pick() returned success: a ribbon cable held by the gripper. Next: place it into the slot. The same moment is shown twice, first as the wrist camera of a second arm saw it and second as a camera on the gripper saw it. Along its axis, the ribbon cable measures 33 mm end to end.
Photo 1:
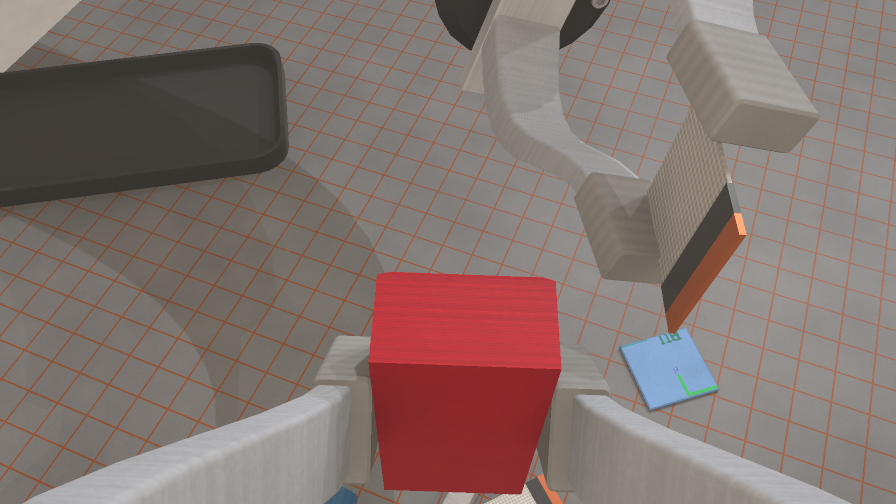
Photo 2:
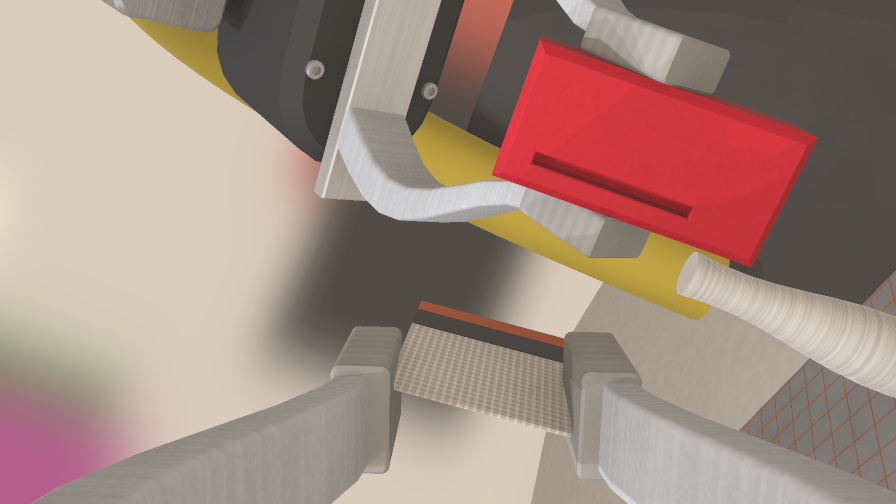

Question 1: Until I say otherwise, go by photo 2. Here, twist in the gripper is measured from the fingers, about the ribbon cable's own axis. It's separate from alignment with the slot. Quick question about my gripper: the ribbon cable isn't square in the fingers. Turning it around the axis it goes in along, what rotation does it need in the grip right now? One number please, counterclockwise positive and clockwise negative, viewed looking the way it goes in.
12°

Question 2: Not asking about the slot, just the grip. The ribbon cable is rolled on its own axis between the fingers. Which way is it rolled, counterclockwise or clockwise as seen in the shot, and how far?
Clockwise, 12°

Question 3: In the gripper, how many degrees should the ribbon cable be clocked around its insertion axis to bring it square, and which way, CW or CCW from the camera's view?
12° CCW

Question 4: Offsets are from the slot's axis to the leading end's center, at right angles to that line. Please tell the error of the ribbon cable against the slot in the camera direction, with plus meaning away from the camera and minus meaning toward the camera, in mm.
+26.1 mm

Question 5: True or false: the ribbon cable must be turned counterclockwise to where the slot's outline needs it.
False

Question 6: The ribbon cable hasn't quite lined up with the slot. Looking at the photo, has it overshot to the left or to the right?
It has overshot to the left.
